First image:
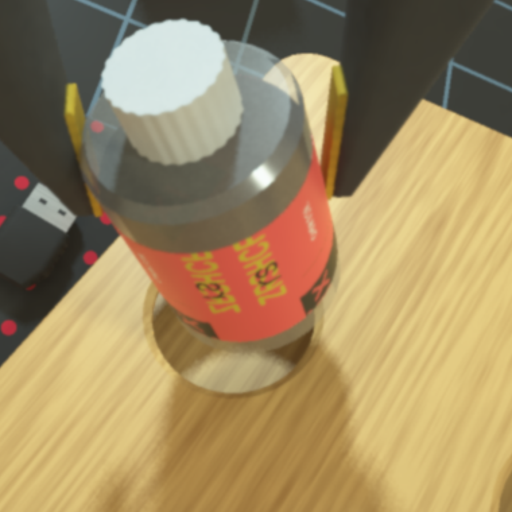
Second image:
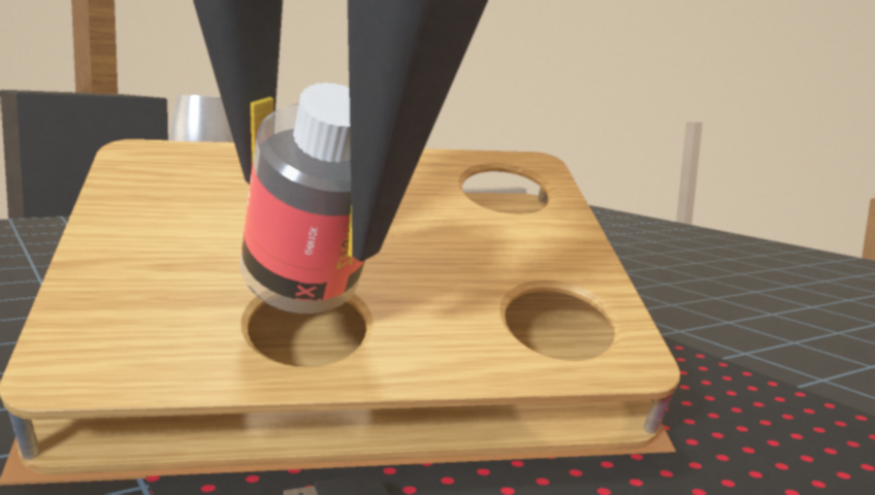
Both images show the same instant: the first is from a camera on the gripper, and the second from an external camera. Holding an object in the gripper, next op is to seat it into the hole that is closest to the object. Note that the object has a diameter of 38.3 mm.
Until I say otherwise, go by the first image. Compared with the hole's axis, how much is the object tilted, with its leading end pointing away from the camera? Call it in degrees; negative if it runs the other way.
+1
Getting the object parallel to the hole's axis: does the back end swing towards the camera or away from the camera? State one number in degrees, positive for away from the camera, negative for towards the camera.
+1
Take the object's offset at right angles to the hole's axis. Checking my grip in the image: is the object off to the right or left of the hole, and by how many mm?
Right, 5.0 mm
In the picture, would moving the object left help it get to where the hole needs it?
Yes
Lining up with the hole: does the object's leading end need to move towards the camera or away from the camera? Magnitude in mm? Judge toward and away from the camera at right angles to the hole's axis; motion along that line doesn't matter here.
Away, 0.2 mm
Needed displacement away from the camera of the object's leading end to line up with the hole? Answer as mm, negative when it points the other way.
+0.2
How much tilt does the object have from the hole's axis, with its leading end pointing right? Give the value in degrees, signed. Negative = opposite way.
+12
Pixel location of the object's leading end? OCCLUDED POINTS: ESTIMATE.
[254, 274]
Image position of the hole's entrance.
[232, 310]
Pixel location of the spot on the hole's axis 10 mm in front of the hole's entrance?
[232, 290]
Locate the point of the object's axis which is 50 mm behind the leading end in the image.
[191, 132]
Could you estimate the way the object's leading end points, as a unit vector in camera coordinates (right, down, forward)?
[0.25, 0.56, 0.79]
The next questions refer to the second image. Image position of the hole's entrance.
[307, 321]
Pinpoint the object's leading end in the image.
[300, 271]
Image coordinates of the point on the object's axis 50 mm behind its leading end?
[326, 151]
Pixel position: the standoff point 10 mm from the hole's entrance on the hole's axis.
[308, 297]
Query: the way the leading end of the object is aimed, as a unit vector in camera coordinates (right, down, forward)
[-0.26, 0.69, 0.67]
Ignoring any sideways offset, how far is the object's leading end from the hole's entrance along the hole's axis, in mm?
17.5 mm
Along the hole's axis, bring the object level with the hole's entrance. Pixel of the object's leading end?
[299, 312]
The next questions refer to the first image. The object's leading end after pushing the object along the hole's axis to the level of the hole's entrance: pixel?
[253, 310]
